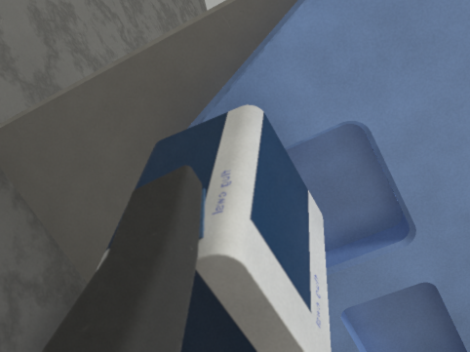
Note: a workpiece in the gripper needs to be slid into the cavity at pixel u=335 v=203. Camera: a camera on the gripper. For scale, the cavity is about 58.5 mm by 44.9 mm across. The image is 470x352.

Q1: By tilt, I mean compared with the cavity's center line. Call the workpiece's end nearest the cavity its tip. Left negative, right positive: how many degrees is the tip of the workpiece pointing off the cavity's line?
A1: 4.9°
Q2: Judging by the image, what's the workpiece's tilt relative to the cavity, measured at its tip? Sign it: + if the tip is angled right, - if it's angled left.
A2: 4.9°
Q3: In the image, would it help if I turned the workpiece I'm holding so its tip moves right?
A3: No
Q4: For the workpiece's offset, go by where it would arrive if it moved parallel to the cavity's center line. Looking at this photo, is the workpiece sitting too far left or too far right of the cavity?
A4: It's sitting too far left.
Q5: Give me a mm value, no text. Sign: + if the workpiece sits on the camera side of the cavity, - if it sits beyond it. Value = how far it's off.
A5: 22.7
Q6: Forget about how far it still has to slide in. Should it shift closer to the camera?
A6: No
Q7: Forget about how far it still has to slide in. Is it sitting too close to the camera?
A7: Yes
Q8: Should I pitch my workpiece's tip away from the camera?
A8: Yes.
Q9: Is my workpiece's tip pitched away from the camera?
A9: No.
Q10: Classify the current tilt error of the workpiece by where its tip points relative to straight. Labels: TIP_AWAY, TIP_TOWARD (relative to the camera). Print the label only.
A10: TIP_TOWARD
